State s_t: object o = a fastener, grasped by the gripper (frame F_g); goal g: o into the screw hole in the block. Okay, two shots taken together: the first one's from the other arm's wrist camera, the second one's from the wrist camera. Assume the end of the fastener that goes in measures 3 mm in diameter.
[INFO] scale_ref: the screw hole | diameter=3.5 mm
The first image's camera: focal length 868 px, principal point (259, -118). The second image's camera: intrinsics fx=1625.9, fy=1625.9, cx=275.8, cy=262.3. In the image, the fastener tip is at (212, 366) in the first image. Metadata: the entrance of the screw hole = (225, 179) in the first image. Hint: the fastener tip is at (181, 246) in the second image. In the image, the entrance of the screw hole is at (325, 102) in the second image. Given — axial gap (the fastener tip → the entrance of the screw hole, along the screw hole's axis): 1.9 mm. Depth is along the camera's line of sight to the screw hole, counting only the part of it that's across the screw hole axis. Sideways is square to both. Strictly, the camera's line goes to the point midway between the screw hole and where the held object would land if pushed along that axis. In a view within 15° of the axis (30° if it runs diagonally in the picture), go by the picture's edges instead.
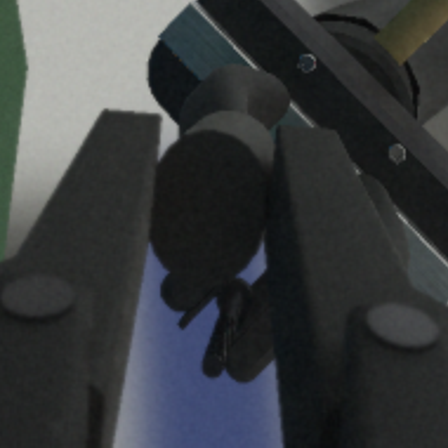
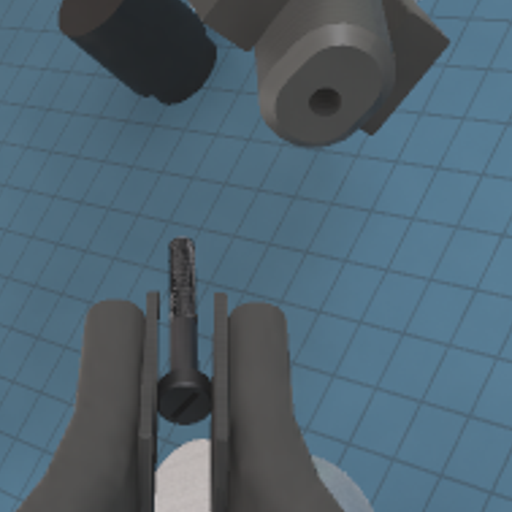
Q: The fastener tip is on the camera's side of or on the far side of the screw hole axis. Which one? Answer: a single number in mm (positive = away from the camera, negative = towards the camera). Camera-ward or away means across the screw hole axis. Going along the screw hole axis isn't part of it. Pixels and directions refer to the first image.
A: 22

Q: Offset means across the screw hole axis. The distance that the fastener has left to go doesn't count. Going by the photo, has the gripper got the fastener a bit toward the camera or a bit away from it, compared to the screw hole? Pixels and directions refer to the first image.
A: A bit away from the camera, 22 mm.
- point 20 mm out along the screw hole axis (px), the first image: (242, 153)
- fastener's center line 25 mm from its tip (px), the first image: (234, 299)
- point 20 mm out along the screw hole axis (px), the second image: (340, 205)
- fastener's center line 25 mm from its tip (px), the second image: (184, 390)
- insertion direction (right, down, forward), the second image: [-0.05, -0.58, 0.81]
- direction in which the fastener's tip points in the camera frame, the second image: [-0.06, -0.58, 0.81]
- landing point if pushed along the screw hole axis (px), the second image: (181, 236)
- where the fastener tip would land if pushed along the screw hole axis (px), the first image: (210, 373)

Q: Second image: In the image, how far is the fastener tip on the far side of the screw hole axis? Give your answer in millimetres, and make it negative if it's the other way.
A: 16

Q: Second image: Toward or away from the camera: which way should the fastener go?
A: Toward the camera
